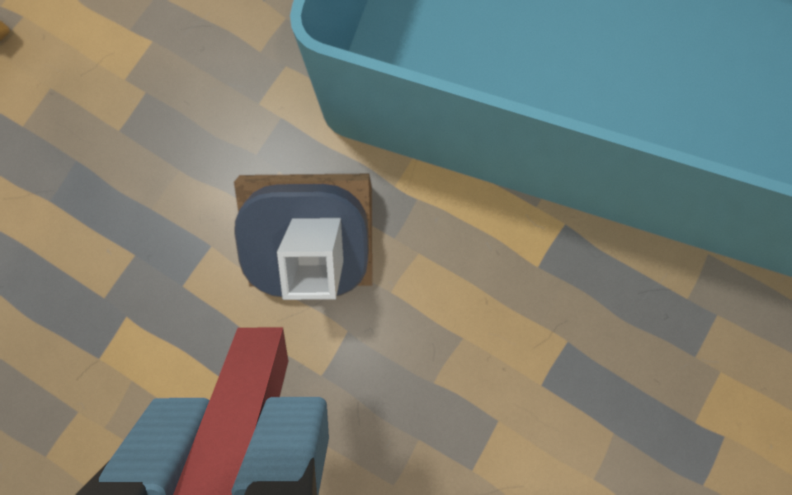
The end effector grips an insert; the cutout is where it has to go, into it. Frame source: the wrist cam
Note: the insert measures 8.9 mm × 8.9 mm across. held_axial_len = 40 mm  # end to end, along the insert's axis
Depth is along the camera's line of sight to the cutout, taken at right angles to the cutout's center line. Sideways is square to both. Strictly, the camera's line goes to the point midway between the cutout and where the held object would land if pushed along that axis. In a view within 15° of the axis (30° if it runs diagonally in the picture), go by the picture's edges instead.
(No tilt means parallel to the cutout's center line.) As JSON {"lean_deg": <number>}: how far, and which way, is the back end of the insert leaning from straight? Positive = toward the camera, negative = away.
{"lean_deg": -6}
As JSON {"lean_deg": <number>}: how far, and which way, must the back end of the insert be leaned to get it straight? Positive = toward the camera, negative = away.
{"lean_deg": 6}
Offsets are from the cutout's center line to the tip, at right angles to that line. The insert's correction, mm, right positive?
4 mm
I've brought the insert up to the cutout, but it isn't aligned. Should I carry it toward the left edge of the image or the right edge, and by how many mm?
The right edge, 4 mm
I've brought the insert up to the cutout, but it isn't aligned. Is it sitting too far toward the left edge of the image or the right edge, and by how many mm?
The left edge, 4 mm
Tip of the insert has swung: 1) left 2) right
1
